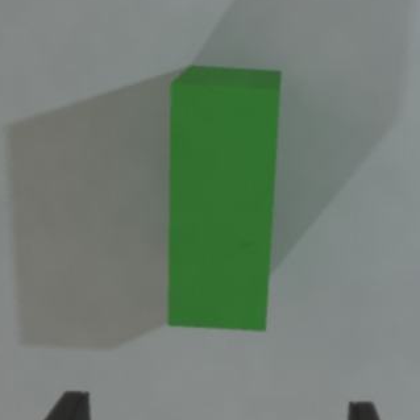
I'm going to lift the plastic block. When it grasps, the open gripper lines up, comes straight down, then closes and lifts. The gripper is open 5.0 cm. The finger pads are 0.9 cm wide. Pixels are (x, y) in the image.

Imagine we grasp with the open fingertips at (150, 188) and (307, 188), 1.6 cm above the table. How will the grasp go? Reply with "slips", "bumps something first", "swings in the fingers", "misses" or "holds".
holds
